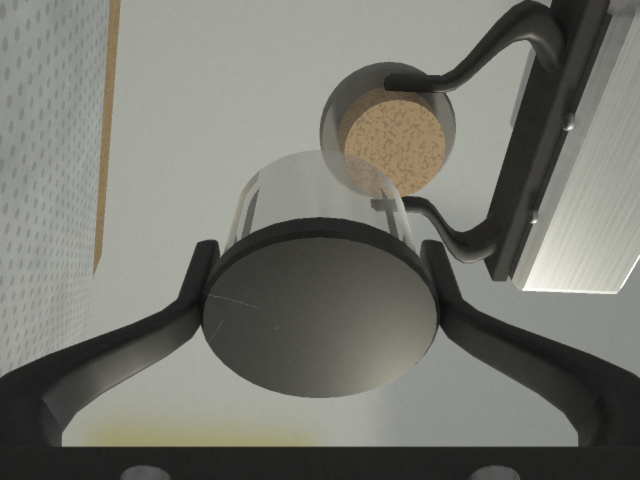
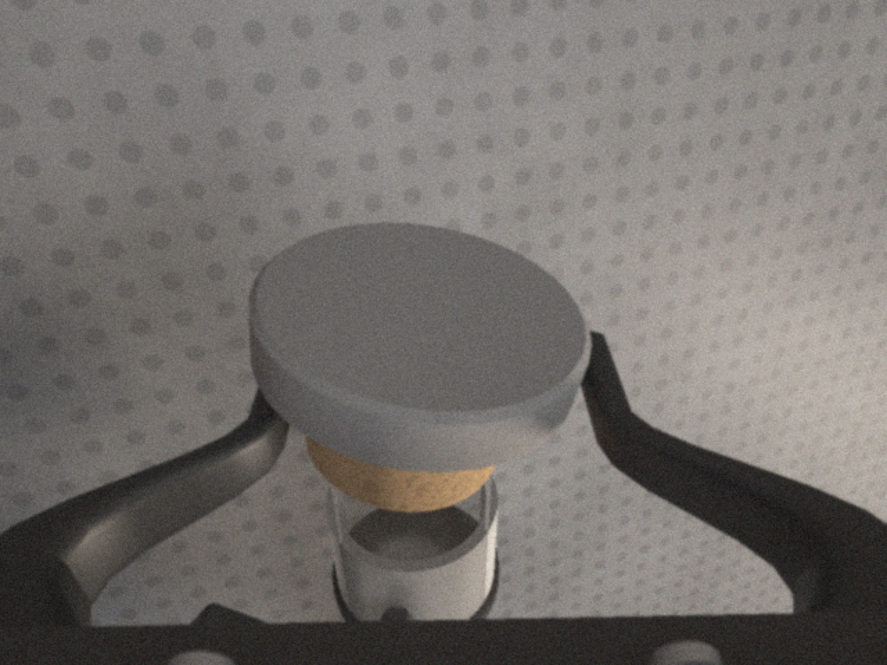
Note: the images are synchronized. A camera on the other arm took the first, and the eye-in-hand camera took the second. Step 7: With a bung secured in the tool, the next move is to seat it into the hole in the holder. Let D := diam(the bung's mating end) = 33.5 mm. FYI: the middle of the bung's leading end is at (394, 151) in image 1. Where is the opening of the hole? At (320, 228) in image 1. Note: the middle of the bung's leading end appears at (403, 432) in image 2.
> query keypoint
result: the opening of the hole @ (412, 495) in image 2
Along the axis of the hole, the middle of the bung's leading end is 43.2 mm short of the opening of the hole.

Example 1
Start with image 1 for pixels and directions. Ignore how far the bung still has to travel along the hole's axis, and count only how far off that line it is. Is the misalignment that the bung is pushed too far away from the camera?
Yes
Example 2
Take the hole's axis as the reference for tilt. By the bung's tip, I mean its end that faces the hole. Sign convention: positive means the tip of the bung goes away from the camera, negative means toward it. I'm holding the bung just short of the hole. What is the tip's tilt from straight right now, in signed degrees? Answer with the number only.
-9
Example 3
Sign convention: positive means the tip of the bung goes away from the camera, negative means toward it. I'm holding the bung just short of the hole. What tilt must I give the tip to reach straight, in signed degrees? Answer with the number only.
9
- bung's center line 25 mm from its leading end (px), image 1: (384, 131)
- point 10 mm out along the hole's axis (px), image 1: (320, 205)
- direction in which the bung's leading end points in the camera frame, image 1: [0.00, 0.46, -0.89]
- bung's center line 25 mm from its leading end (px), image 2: (424, 304)
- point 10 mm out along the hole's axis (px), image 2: (410, 465)
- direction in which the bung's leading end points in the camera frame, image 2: [-0.15, 0.80, 0.58]
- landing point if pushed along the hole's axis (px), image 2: (413, 587)
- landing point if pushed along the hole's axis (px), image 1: (418, 233)
